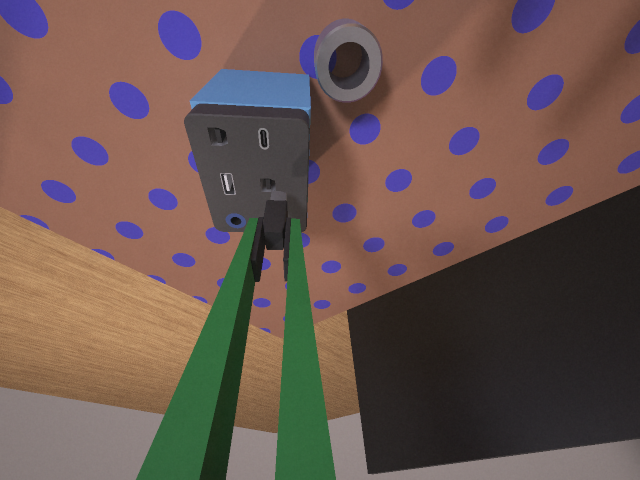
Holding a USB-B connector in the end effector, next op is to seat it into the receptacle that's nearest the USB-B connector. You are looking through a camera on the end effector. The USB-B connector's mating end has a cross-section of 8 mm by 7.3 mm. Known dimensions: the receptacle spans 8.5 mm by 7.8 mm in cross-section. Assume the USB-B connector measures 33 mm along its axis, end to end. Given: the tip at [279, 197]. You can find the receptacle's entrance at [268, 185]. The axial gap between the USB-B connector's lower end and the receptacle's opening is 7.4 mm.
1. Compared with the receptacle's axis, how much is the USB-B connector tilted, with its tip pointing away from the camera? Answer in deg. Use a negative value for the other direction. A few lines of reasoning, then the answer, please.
If it were straight, the USB-B connector would be seen about 36° from end-on
It's seen about 36° from end-on
Its rear end leans 36 - 36 = 0°
Final answer: 0
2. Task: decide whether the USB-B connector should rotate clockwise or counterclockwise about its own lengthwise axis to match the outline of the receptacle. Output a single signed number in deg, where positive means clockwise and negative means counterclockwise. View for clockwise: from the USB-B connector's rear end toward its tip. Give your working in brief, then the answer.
Across its tip, its midline runs from [272, 196] to [286, 197]
Matched to the receptacle, that would run from [272, 196] to [286, 197]
So it's rolled about 0°
Final answer: 0
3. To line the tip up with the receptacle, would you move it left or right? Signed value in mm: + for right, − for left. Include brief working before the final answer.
Tip at [279, 197], receptacle at [268, 185]
Gap along the axis ≈ 7.4 mm
Pushed straight in, it lands at [280, 189]
Its miss has a component of 12.7 px right
Scale that way ≈ 1.9 px/mm
Offset = 12.7 / 1.9 = 6.7 mm
Final answer: -6.7
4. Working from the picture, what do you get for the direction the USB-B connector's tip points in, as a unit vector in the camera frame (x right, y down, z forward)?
[-0.06, -0.69, 0.73]
